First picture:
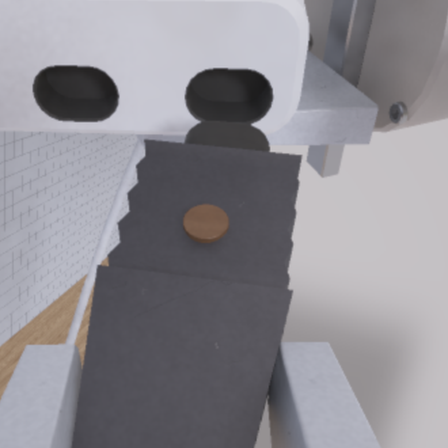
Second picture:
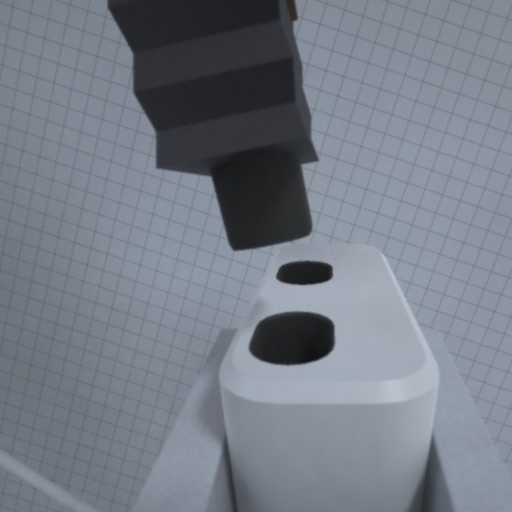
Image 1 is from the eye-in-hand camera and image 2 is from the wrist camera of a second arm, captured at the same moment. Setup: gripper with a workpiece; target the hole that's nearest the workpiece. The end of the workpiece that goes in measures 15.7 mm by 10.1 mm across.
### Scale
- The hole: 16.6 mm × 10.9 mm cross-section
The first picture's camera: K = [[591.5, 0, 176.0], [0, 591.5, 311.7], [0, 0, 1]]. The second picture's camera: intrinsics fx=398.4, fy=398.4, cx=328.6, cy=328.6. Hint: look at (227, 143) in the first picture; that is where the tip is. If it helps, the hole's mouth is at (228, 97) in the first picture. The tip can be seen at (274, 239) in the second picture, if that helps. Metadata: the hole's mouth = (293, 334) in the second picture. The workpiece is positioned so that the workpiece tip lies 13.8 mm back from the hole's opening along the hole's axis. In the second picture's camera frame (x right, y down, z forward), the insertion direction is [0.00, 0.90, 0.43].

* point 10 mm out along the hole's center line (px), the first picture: (228, 123)
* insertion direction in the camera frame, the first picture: [0.07, -0.72, 0.69]
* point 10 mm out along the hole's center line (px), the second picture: (290, 267)
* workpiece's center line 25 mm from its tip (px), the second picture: (224, 13)
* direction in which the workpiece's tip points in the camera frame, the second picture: [0.18, 0.93, 0.31]
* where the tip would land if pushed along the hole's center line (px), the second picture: (280, 334)
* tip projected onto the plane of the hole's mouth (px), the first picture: (228, 107)
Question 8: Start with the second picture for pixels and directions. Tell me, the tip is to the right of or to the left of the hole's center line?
left
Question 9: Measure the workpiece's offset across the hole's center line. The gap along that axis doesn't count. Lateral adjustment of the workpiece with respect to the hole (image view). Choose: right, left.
Right
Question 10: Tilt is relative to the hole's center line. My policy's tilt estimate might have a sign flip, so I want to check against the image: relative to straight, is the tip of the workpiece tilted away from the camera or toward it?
The tip is tilted toward the camera.
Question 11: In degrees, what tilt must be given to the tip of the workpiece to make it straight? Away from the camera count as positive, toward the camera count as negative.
+8°
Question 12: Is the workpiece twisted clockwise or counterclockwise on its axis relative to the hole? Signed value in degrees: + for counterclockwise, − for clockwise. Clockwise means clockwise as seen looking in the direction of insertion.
0
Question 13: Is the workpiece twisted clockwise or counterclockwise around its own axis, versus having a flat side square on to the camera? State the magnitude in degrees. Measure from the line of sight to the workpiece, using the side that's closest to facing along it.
clockwise, 9°
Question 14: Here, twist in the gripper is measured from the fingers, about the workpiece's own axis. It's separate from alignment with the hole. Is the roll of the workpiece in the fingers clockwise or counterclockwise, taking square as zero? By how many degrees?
counterclockwise, 1°
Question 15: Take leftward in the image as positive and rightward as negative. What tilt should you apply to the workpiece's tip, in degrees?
10°
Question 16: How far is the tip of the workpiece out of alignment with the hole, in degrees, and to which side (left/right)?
10 degrees, right
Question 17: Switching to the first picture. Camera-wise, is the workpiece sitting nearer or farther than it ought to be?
farther
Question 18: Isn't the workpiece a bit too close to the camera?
No
